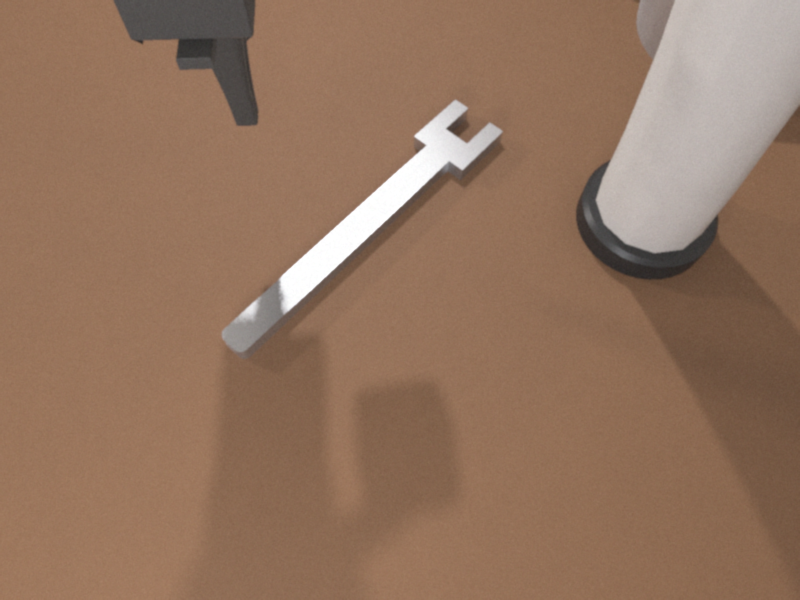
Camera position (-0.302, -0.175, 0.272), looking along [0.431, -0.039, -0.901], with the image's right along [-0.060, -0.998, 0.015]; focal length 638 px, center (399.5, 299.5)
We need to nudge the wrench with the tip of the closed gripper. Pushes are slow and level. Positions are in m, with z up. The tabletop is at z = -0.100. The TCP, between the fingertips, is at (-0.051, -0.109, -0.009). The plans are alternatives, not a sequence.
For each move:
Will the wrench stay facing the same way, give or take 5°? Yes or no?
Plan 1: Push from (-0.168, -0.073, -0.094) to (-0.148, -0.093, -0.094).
Yes
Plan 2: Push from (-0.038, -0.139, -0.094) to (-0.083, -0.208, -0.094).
No
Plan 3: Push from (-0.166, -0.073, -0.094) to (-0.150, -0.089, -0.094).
Yes
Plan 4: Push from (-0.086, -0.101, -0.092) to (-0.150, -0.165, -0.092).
No
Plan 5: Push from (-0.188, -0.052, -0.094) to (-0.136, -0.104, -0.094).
Yes
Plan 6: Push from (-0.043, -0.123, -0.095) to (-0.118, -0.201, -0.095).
No
